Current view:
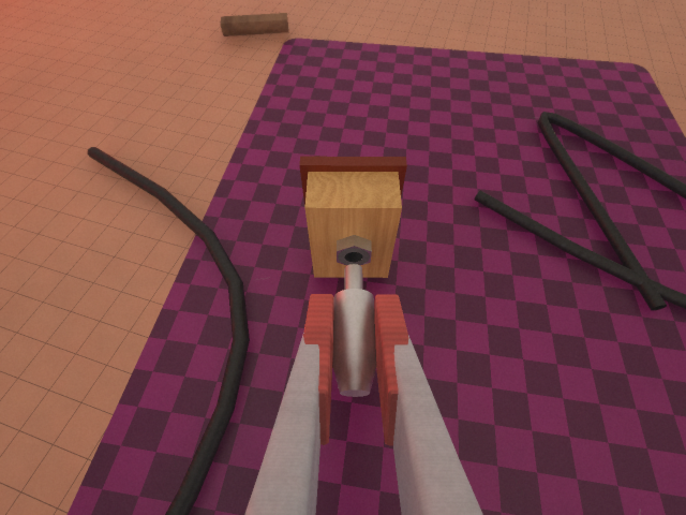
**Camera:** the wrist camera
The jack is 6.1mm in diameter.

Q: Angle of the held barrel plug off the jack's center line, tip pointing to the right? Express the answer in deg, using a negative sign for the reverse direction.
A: 0
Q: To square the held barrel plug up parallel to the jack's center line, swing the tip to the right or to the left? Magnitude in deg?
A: 0°
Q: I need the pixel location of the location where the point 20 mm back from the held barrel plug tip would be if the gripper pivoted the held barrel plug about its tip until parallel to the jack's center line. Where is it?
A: (354, 326)
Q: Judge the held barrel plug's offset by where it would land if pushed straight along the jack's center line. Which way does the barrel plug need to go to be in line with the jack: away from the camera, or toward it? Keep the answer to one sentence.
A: It needs to go away from the camera.
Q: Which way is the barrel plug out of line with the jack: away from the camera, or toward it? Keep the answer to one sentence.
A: It is out of line toward the camera.
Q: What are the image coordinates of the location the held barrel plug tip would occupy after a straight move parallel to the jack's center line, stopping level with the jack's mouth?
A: (353, 252)
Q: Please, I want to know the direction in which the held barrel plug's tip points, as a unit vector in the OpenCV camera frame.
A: [0.01, -0.84, 0.55]
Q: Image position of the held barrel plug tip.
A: (353, 266)
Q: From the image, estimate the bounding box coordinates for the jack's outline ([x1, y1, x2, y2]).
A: [344, 252, 363, 262]
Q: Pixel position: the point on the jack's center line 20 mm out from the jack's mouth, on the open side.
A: (354, 313)
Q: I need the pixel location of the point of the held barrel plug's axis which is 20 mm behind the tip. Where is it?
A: (354, 326)
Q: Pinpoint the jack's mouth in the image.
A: (353, 257)
